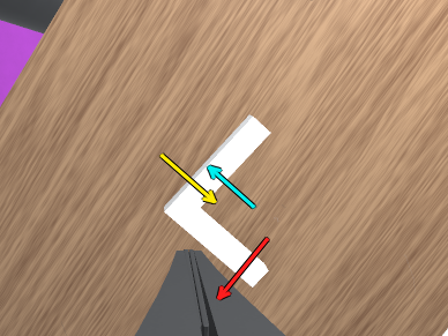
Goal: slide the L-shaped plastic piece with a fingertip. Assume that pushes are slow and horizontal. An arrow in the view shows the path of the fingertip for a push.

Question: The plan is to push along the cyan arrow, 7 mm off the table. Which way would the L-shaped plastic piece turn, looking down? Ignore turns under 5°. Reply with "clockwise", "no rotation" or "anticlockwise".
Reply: anticlockwise
